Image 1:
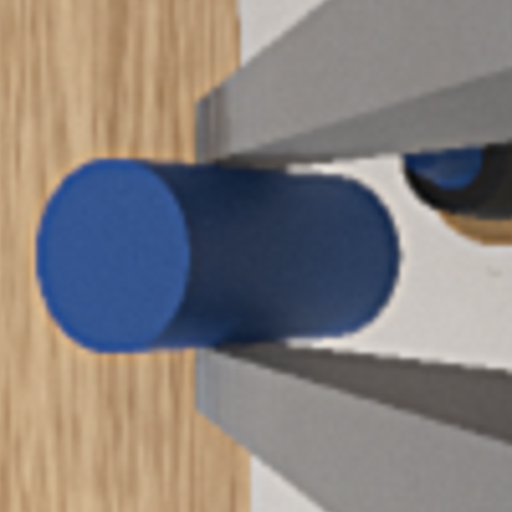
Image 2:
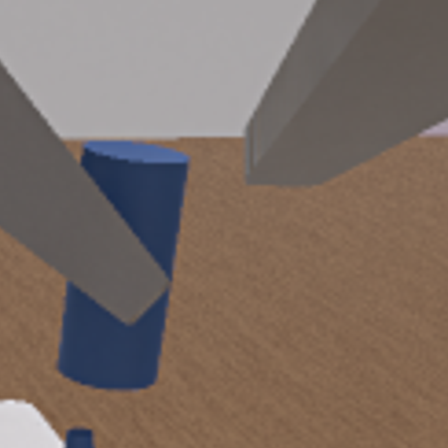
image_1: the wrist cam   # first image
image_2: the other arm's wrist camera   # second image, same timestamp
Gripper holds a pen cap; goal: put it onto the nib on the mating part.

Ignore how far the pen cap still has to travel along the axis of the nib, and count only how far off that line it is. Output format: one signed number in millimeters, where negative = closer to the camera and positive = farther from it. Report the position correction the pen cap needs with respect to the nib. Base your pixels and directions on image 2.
-13.1

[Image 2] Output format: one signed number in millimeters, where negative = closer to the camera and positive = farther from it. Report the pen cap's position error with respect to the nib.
13.1

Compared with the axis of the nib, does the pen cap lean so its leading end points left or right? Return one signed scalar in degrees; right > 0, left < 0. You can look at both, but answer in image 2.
-4.1

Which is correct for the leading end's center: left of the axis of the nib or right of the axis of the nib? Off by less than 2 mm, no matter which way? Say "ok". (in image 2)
Right

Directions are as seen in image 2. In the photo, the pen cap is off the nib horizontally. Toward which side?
The right side
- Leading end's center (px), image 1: (330, 256)
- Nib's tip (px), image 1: (420, 152)
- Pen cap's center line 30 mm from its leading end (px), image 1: (163, 256)
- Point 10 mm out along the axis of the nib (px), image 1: (381, 147)
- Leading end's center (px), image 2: (106, 373)
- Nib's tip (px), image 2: (80, 432)
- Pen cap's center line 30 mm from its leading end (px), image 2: (129, 201)
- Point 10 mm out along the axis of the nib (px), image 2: (82, 375)
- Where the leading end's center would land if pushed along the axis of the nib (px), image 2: (105, 405)
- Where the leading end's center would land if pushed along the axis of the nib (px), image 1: (354, 255)

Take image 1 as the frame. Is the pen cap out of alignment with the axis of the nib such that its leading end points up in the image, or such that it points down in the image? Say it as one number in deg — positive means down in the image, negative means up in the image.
0.3
